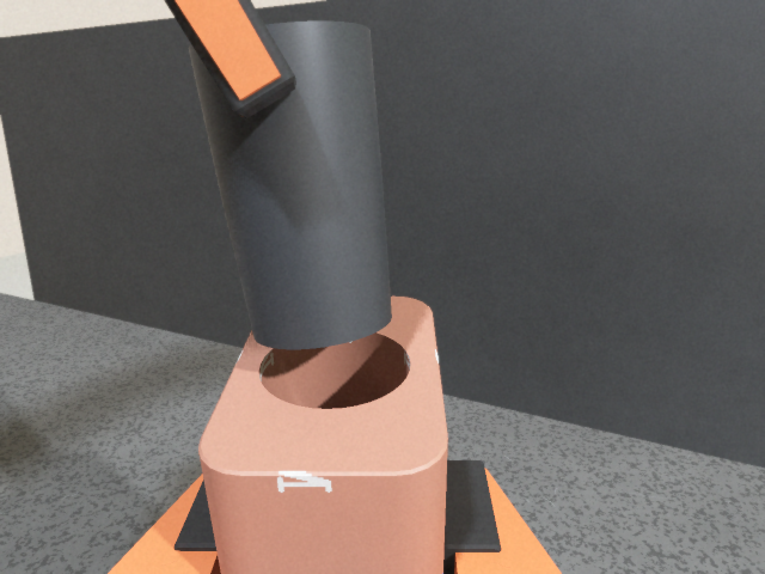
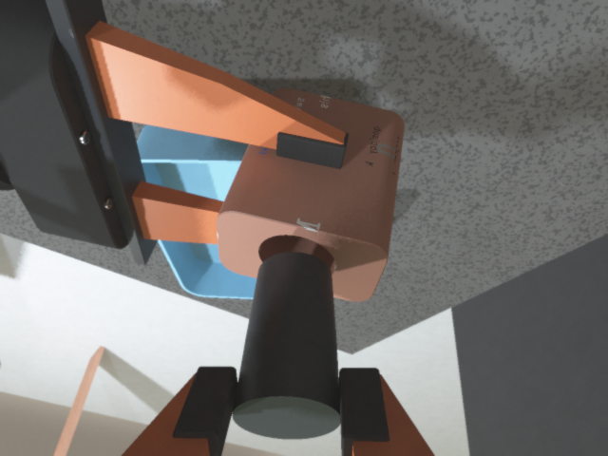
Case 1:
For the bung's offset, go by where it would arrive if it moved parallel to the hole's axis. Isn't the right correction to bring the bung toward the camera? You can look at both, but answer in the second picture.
No
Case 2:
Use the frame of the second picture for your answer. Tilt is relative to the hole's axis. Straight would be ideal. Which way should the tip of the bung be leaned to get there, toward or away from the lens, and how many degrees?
Toward the lens, 7°
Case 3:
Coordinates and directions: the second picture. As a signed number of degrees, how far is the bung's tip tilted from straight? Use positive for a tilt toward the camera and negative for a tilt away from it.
-7°
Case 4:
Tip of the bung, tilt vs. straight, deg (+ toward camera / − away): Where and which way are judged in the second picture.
-7°
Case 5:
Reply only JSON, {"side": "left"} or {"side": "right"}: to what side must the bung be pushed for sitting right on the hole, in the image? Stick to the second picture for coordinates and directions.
{"side": "left"}
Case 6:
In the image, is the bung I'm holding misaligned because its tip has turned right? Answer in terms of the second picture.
No
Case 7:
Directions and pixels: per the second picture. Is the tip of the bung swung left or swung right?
It's swung left.
